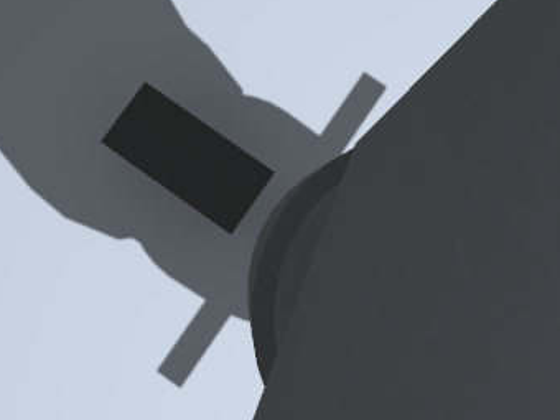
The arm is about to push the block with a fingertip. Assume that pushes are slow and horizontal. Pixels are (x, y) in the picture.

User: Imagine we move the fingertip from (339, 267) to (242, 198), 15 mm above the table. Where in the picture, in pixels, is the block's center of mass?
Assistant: (191, 161)

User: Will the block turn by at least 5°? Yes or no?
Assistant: No
